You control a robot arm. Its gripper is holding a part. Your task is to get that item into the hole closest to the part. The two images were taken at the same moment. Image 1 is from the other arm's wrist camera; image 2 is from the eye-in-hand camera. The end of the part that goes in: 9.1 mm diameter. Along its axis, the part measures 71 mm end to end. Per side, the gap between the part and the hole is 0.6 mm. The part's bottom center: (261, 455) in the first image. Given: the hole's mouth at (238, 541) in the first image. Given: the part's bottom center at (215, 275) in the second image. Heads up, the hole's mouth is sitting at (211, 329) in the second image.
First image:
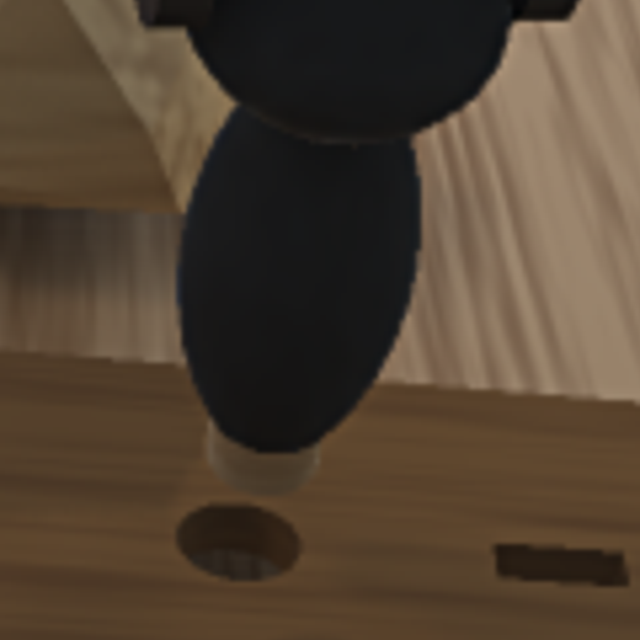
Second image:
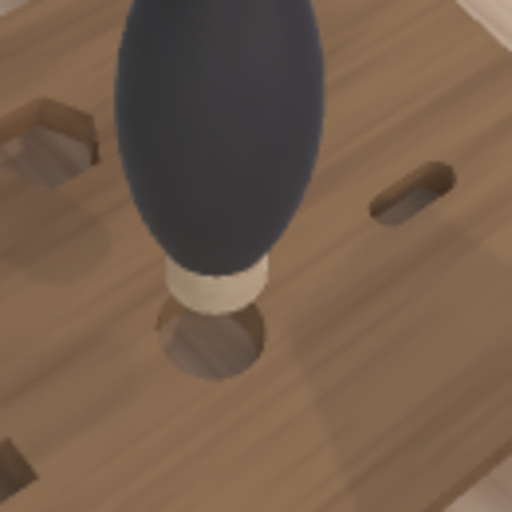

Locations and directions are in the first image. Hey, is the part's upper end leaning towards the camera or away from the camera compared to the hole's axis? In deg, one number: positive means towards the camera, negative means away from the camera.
11
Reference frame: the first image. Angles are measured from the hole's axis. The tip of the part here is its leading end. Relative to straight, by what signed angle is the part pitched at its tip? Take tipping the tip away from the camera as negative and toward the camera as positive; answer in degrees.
-11°
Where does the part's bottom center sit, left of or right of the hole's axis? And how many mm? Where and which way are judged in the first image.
right, 1 mm
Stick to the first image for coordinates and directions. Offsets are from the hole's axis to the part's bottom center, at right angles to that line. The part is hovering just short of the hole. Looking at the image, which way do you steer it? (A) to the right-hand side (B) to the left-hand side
B
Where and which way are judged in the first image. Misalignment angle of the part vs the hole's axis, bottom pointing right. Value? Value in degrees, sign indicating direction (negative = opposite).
-2
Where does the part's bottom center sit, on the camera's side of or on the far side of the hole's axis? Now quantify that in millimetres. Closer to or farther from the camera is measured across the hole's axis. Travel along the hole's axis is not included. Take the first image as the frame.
0 mm
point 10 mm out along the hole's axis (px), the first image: (253, 441)
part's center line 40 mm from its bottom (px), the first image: (334, 64)
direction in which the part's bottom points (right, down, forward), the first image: [-0.15, 0.73, 0.67]
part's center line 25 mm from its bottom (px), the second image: (220, 69)
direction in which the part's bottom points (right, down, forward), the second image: [-0.05, 0.83, 0.55]
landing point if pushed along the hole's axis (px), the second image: (201, 330)
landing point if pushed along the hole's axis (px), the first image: (248, 545)
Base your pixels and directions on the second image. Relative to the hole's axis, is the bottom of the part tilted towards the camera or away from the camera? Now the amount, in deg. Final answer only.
towards, 6 degrees
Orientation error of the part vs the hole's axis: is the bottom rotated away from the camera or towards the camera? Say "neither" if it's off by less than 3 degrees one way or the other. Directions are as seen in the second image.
towards
